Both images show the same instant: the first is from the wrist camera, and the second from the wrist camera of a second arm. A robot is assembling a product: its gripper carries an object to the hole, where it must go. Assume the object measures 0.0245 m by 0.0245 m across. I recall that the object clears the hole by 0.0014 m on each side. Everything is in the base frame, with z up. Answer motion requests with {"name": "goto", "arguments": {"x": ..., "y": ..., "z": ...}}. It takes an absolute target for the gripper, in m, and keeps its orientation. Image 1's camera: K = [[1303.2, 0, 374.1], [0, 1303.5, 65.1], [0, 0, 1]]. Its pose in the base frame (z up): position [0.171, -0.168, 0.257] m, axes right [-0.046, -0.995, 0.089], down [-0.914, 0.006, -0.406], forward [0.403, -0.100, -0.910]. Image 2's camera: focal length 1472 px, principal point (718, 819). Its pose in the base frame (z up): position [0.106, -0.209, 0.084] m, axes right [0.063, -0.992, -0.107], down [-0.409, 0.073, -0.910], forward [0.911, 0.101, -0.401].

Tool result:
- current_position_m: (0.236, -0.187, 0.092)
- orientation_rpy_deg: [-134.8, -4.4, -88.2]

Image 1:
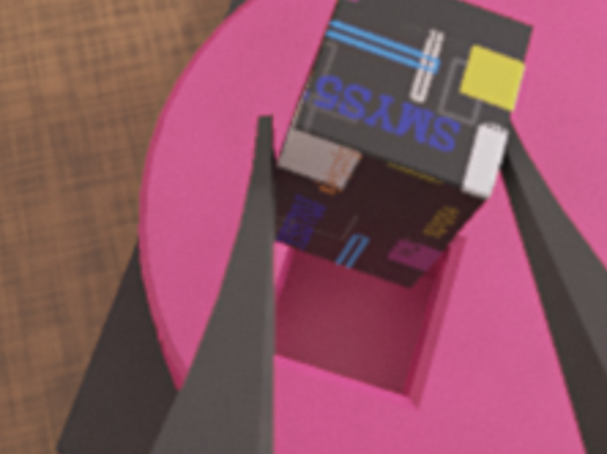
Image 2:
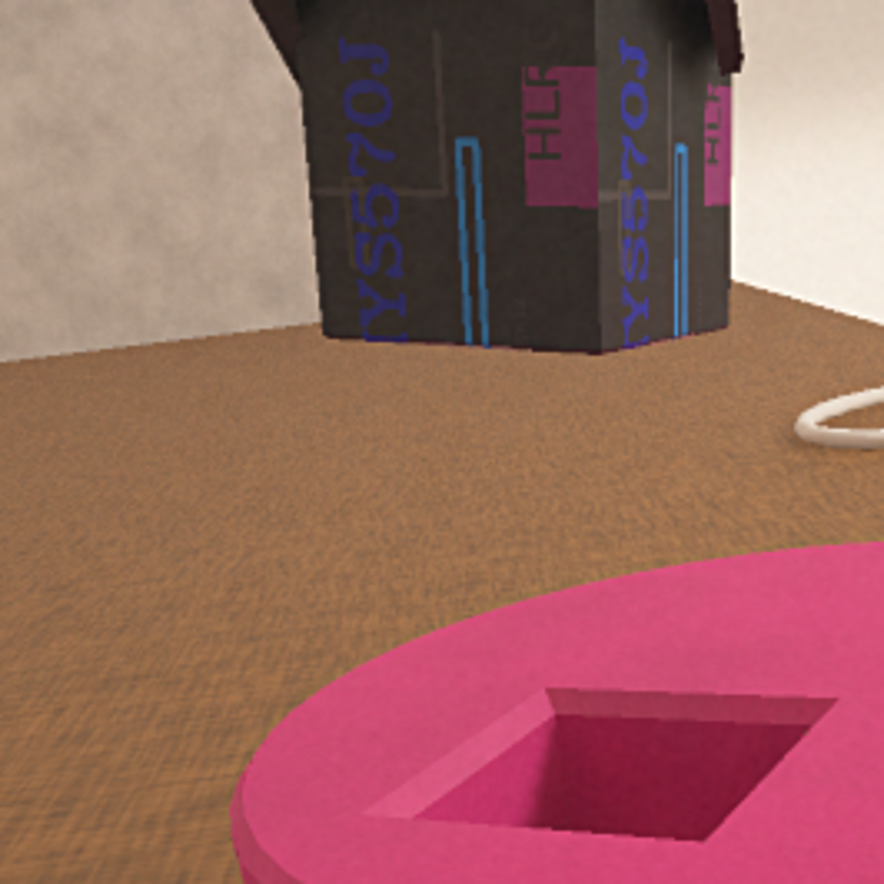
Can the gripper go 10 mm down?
{"name": "goto", "arguments": {"x": 0.236, "y": -0.187, "z": 0.082}}

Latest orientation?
[-134.8, -4.4, -88.2]

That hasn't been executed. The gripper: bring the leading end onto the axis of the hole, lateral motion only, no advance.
{"name": "goto", "arguments": {"x": 0.229, "y": -0.190, "z": 0.092}}
